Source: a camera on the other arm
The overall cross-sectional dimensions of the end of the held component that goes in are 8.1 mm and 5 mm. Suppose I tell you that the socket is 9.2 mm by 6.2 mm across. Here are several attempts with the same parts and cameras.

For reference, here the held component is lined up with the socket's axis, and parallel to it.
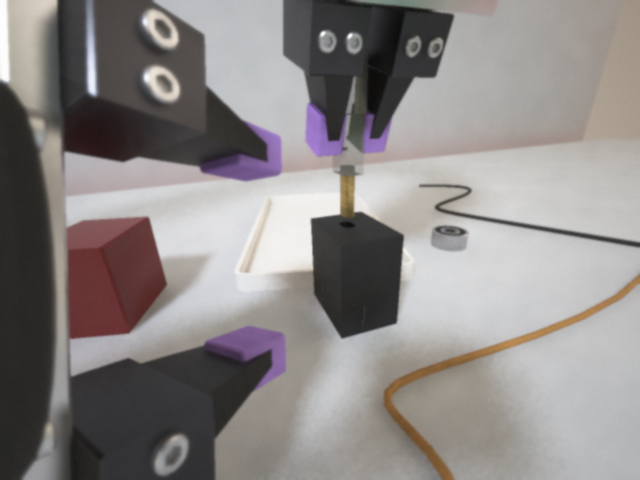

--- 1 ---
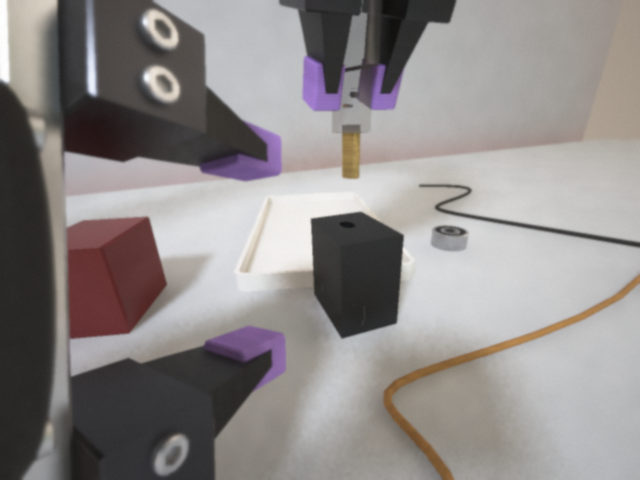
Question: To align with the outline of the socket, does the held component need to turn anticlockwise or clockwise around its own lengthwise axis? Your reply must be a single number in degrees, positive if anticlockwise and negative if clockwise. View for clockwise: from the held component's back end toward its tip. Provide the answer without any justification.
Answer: -28

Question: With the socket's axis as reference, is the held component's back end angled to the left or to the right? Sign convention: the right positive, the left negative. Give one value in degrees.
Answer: 0

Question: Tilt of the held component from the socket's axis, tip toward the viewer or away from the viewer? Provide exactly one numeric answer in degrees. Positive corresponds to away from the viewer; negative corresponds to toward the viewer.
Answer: 0

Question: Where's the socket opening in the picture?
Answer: (347, 224)

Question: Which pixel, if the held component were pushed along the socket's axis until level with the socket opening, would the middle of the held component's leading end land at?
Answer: (350, 222)

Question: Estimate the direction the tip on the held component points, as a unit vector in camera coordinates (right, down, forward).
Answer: [0.03, 0.92, 0.38]

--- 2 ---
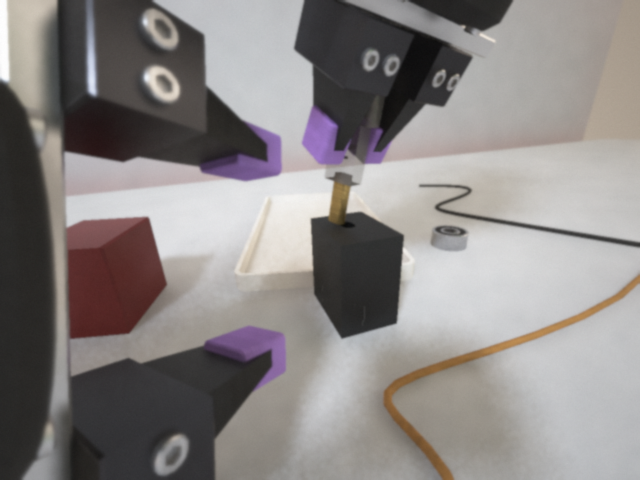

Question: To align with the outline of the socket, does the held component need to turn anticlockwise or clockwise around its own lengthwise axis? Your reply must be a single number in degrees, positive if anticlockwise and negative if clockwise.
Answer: -29

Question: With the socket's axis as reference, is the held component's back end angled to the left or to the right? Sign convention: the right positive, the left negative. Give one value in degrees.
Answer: 9

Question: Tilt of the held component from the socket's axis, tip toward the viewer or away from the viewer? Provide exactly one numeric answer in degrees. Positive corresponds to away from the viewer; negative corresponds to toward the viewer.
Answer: 3

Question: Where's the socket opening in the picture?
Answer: (347, 224)

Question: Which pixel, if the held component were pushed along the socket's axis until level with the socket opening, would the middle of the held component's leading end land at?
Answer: (336, 224)

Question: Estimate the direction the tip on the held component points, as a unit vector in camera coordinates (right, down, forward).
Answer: [-0.12, 0.90, 0.43]

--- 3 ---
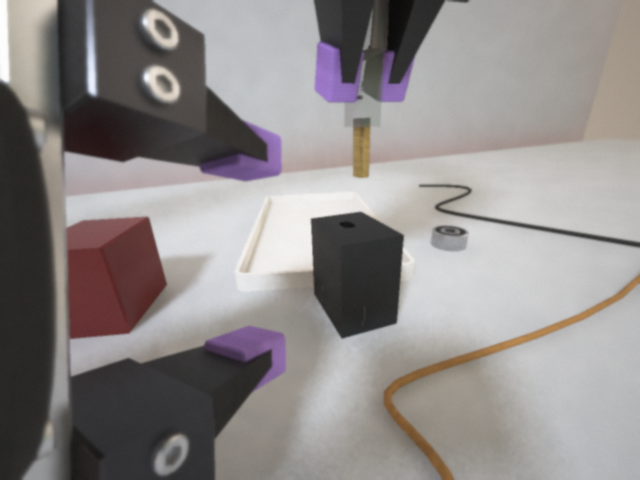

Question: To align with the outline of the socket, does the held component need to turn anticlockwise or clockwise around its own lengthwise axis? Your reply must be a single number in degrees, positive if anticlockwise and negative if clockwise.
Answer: 0

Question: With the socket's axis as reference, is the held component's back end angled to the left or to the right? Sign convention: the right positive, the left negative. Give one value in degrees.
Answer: 0

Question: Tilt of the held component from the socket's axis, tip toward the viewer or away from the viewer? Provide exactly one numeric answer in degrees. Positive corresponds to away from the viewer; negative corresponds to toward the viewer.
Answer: 0

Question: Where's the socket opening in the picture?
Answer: (347, 224)

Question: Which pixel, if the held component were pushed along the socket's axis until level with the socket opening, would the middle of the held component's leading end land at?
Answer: (359, 229)

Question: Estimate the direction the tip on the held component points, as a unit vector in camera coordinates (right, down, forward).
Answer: [0.03, 0.93, 0.37]

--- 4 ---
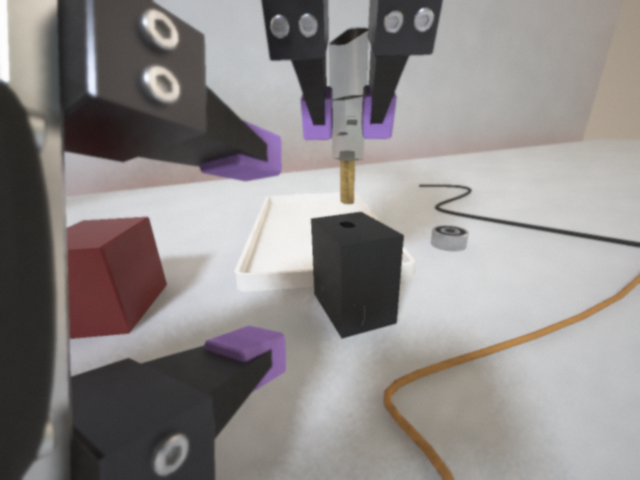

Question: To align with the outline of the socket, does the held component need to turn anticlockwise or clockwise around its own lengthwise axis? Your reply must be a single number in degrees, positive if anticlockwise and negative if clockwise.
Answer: 0

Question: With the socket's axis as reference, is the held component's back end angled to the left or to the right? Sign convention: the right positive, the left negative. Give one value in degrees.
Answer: 0

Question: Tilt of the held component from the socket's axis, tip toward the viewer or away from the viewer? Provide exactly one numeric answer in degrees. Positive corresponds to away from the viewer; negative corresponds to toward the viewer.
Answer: 0

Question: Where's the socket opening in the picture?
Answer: (347, 224)

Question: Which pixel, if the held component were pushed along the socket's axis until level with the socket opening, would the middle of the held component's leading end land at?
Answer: (347, 224)

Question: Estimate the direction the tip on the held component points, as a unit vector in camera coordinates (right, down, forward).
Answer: [0.03, 0.93, 0.37]
